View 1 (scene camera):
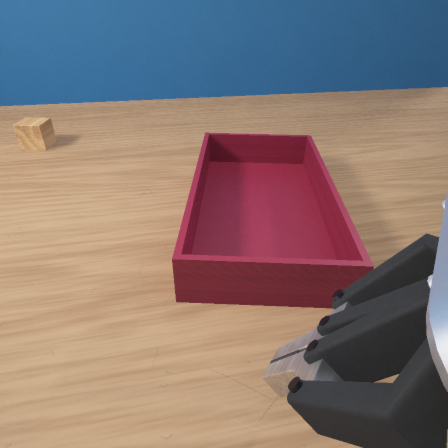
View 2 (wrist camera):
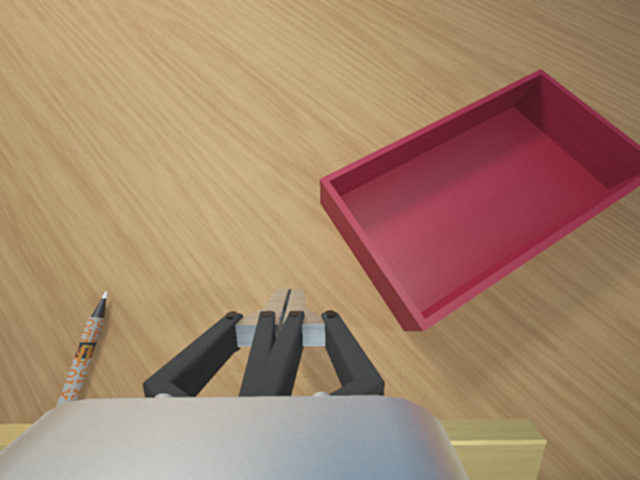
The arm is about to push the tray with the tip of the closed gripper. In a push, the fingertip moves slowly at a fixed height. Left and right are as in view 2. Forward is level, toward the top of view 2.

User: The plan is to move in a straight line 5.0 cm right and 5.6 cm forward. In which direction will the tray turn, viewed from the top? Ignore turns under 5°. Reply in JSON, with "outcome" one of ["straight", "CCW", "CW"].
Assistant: {"outcome": "CW"}

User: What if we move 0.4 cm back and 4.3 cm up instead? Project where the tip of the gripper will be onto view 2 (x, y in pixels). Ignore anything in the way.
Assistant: (276, 293)
